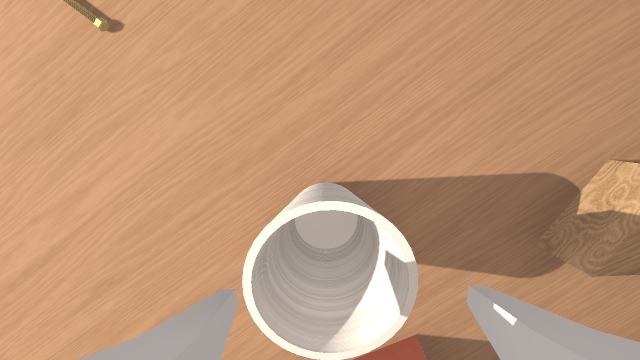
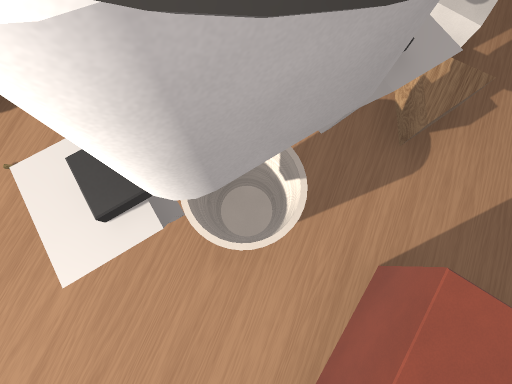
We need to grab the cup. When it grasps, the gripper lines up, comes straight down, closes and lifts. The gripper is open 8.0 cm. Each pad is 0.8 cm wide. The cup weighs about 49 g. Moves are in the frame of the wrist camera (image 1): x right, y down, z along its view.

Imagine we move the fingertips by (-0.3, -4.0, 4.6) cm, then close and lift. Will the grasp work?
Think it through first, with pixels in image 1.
Open fingertips: (258, 181) and (414, 179)
Their height above the table: 3.8 cm
Way in: clear.
The fingers overlap it by 4.2 cm from their tips.
They meet a corner or a slope.
That's too steep for friction to hold.
Answer: No

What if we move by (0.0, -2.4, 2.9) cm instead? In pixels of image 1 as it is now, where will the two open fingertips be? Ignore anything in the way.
(256, 217) and (432, 214)

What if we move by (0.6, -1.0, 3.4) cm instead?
(271, 245) and (441, 242)

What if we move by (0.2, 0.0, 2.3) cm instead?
(257, 274) and (442, 271)

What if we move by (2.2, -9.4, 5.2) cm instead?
(307, 80) and (456, 77)

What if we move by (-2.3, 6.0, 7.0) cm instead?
(233, 348) and (367, 346)

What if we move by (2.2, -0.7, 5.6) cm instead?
(307, 241) and (453, 239)
